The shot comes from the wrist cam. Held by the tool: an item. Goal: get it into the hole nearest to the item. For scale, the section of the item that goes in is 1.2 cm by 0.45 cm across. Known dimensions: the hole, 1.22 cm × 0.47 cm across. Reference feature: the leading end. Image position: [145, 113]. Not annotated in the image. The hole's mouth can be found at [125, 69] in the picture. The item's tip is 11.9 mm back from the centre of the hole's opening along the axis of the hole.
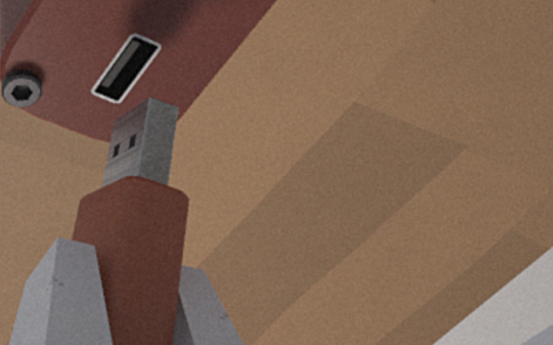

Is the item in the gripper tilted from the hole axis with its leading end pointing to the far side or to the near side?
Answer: Near side
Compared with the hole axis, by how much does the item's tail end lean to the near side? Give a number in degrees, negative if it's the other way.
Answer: -23
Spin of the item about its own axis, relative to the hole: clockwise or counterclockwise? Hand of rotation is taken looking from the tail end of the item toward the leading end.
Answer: Counterclockwise
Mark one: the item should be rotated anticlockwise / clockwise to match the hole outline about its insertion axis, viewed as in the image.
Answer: clockwise
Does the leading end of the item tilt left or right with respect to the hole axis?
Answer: Right
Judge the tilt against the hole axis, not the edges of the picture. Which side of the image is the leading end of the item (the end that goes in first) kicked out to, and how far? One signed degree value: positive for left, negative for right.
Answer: -23°
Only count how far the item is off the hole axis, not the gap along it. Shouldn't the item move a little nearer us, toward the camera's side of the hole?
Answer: No
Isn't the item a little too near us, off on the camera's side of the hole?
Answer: Yes
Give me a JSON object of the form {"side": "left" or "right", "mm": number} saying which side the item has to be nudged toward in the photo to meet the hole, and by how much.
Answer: {"side": "left", "mm": 1}
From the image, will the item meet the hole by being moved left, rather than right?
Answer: Yes
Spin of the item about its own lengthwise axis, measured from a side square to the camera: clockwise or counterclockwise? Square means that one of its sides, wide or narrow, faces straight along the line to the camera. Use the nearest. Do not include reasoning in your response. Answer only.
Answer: Clockwise
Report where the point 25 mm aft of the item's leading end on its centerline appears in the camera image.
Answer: [114, 299]
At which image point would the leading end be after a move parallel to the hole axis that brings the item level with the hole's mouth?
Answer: [130, 63]
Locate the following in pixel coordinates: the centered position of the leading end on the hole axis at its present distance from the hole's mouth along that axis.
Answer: [139, 119]
